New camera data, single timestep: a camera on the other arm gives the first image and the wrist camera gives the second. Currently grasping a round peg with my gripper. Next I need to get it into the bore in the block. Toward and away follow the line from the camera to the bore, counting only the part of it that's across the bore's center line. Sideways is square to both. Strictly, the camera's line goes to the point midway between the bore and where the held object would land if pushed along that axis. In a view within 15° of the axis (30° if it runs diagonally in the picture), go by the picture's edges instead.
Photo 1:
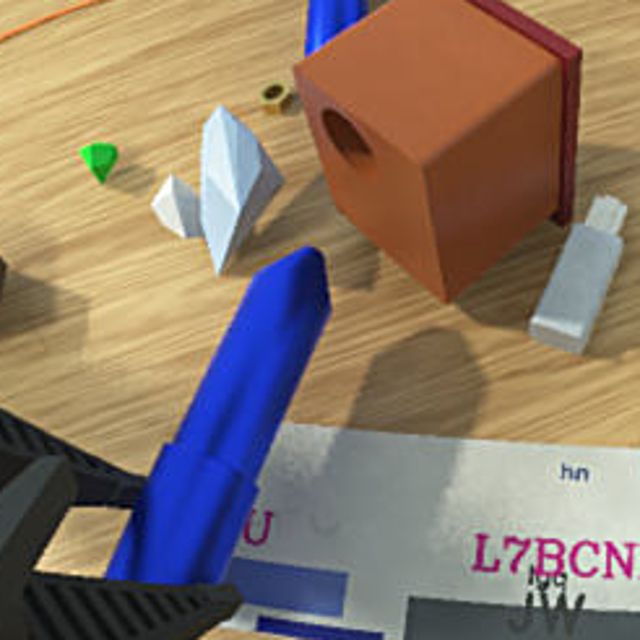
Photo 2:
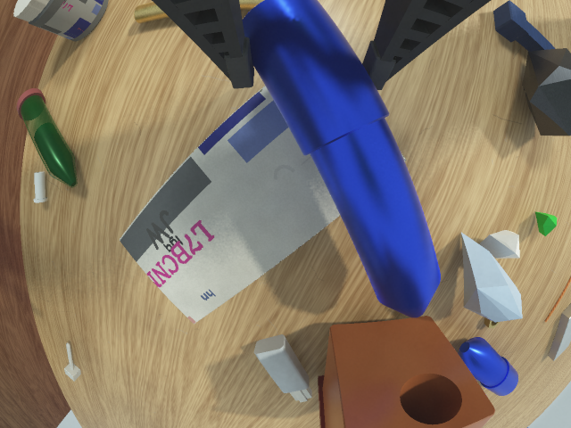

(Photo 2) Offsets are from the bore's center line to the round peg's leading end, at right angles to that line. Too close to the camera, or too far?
Too far.
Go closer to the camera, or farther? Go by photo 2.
Closer.
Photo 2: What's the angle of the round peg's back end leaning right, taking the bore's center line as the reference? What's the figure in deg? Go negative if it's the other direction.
-20
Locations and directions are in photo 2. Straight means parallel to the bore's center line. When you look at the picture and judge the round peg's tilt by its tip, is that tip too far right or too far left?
The tip is too far right.
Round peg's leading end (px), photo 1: (313,253)
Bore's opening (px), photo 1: (349,144)
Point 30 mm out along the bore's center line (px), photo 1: (269,206)
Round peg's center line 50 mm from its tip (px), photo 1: (245,394)
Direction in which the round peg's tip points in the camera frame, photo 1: [0.29, -0.80, 0.53]
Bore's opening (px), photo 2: (431,397)
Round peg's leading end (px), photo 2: (416,311)
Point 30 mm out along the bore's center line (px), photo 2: (460,340)
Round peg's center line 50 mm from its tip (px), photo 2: (377,201)
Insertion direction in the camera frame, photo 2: [0.01, 0.98, 0.21]
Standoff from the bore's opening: 23.9 mm
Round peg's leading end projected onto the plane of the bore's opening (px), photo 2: (403,352)
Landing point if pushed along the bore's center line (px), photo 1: (371,206)
